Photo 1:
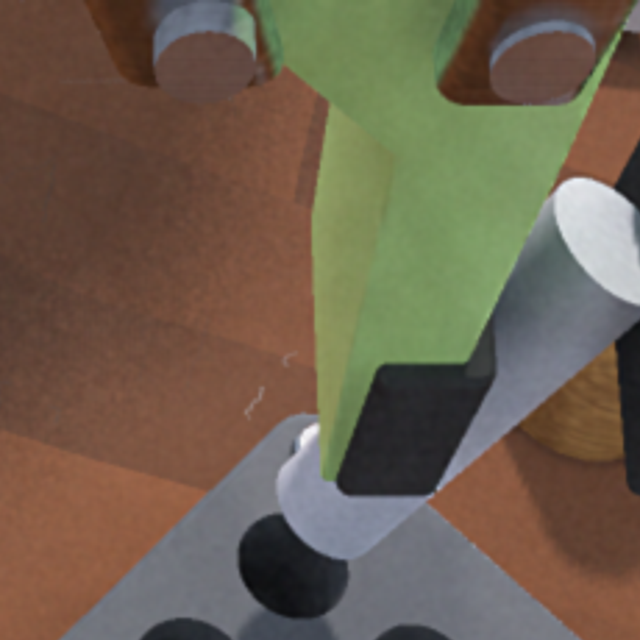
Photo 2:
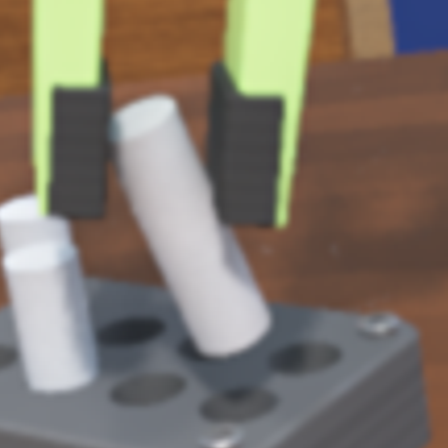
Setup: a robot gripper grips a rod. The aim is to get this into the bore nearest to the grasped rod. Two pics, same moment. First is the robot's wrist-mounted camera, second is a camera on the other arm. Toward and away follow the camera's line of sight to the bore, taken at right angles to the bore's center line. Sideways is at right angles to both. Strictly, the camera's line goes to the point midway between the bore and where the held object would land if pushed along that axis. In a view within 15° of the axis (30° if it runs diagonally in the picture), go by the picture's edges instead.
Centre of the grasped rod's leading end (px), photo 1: [327, 506]
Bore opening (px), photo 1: [293, 565]
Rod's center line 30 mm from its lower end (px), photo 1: [562, 289]
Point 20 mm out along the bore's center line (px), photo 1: [375, 458]
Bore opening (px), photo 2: [238, 405]
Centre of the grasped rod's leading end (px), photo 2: [233, 331]
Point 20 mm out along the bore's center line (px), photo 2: [217, 275]
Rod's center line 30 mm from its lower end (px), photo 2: [151, 152]
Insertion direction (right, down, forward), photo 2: [0.17, 0.92, 0.35]
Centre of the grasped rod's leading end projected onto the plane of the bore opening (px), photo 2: [245, 404]
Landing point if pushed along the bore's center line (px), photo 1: [284, 563]
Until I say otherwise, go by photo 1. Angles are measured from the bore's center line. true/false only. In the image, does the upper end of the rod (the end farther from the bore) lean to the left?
false
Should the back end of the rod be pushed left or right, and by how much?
Left, 8°
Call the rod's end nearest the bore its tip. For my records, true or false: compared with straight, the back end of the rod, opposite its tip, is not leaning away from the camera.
False
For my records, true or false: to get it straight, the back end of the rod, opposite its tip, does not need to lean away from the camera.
True
